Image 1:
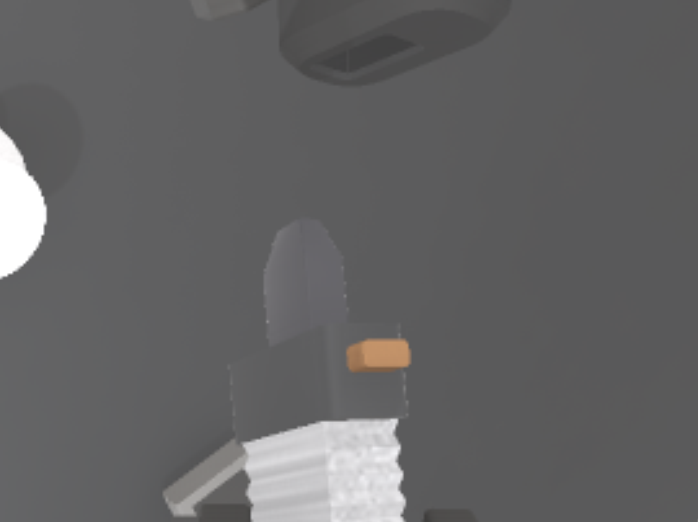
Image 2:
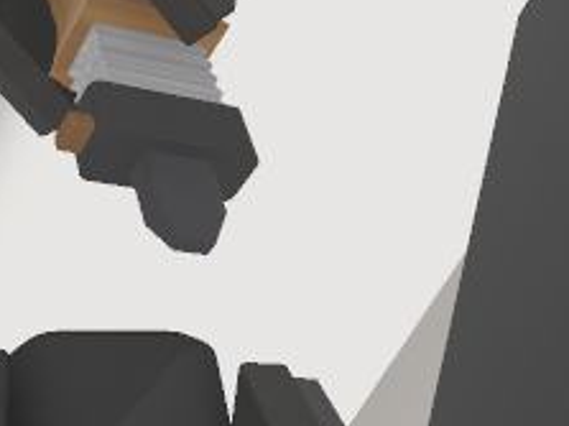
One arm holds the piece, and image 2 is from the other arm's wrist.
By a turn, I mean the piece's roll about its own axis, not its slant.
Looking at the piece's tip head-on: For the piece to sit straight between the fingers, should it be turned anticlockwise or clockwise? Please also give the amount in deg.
clockwise, 25 degrees
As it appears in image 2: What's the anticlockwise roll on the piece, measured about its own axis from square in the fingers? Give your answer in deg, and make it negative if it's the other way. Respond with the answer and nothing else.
25
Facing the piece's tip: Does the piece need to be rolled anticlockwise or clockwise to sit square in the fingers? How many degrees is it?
clockwise, 25 degrees
